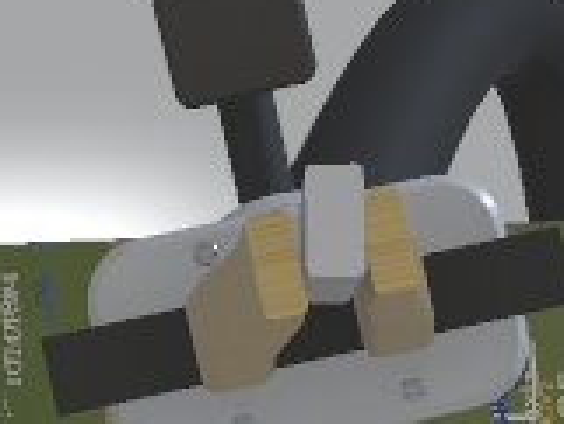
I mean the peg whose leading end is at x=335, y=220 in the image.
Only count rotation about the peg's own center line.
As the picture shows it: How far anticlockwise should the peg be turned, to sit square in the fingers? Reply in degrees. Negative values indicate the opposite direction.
+11

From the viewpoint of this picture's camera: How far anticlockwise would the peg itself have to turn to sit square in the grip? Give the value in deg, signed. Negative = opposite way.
+11

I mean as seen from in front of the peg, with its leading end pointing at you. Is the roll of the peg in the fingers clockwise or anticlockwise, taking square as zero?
clockwise

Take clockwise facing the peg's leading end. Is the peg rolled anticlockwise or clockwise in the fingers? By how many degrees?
clockwise, 11°
